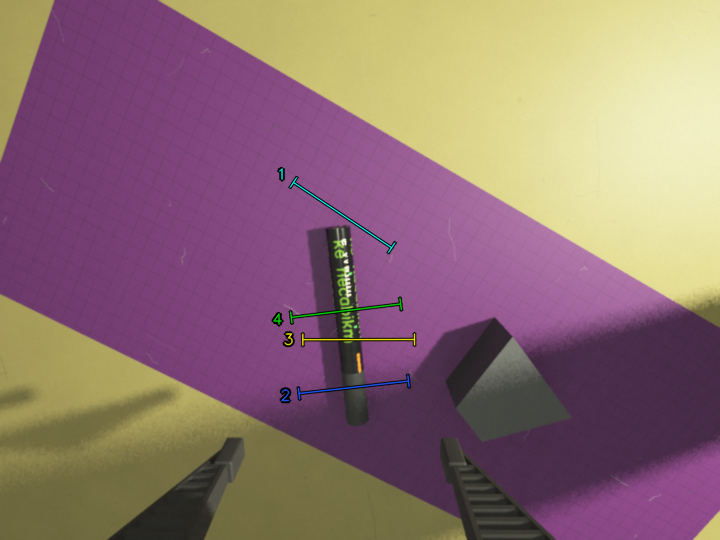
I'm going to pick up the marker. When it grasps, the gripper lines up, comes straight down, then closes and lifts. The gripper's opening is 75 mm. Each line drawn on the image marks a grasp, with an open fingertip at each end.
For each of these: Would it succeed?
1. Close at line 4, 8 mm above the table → Yes
